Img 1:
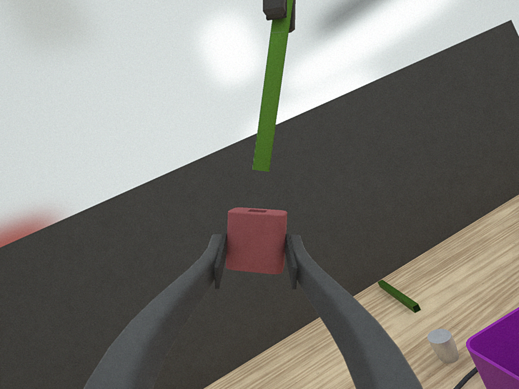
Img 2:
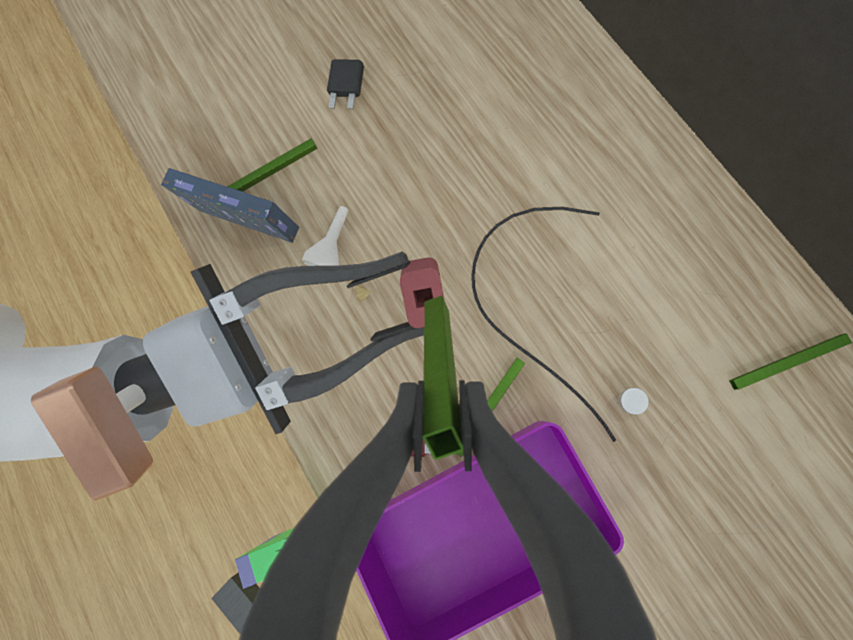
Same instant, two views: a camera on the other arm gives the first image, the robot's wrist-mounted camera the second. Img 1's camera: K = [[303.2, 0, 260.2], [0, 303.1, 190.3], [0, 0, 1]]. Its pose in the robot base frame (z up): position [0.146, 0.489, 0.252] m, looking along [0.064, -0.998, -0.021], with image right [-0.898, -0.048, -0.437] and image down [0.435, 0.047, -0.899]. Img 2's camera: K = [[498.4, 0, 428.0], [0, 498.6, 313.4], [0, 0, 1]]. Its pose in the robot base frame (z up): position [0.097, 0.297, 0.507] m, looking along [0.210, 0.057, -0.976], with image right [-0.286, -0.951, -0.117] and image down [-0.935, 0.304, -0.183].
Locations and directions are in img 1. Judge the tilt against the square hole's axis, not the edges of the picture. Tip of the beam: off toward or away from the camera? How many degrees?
Away, 3°

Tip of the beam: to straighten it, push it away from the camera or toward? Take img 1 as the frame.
Toward

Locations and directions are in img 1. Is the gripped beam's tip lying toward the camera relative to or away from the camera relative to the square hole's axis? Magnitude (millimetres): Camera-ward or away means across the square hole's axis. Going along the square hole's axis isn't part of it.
Away, 6.7 mm

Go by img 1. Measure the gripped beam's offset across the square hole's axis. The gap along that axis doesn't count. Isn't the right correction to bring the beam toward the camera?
Yes

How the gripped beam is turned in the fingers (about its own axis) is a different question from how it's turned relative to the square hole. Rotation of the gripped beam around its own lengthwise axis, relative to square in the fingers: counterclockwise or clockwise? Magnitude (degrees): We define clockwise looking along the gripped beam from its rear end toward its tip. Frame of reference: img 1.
Counterclockwise, 22°

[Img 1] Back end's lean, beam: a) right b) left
a

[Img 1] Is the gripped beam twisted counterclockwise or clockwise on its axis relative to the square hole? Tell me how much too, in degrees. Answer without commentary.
Counterclockwise, 12°
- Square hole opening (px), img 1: [257, 210]
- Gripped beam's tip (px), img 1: [260, 170]
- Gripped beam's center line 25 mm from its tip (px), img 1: [266, 128]
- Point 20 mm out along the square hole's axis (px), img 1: [259, 176]
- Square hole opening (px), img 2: [423, 297]
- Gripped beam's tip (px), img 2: [436, 306]
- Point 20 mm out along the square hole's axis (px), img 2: [424, 308]
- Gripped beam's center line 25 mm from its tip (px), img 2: [437, 327]
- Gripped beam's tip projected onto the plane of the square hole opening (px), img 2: [435, 294]
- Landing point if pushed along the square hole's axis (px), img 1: [258, 209]
